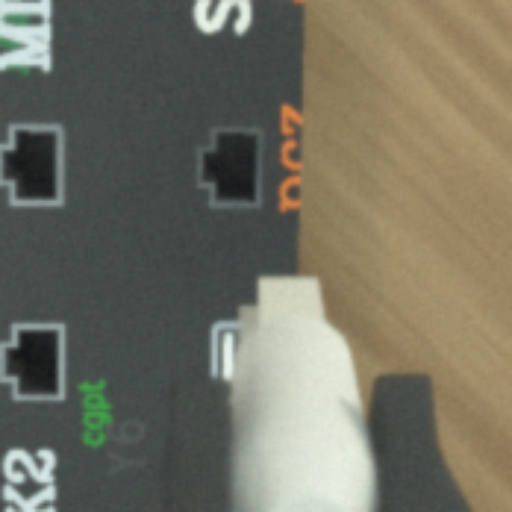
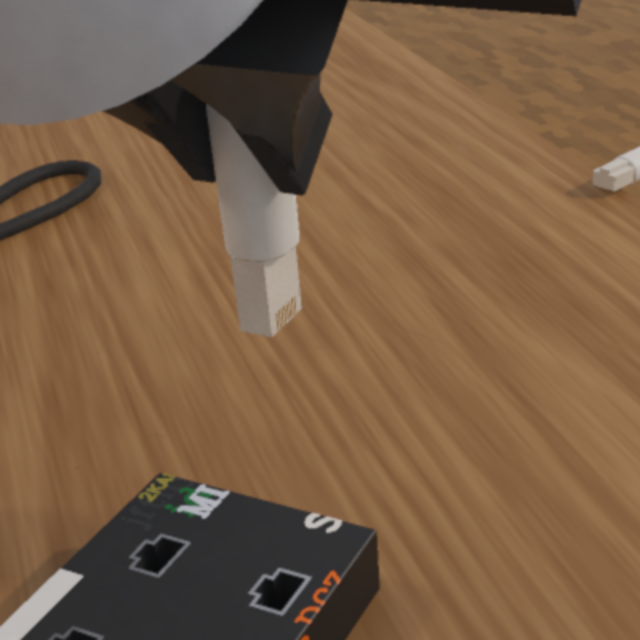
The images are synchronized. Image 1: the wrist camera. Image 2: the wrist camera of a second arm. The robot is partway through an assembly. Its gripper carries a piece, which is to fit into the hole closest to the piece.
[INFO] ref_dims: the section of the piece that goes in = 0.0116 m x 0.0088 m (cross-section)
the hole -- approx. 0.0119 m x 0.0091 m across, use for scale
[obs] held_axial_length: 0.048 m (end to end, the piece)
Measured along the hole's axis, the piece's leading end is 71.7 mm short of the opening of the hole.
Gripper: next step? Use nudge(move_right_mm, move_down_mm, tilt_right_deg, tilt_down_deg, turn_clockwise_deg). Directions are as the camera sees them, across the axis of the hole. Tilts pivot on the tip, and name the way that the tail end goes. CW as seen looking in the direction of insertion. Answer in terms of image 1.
nudge(-6.4, -1.3, 0, 0, 1)
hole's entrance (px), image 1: (236, 167)
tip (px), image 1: (287, 325)
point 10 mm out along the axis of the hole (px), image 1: (235, 182)
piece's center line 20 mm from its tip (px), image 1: (294, 397)
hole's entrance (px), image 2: (280, 591)
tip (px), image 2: (271, 320)
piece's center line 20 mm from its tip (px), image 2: (260, 219)
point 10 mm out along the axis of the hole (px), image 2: (276, 558)
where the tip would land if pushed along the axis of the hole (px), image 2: (303, 601)
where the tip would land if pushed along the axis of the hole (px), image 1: (274, 174)
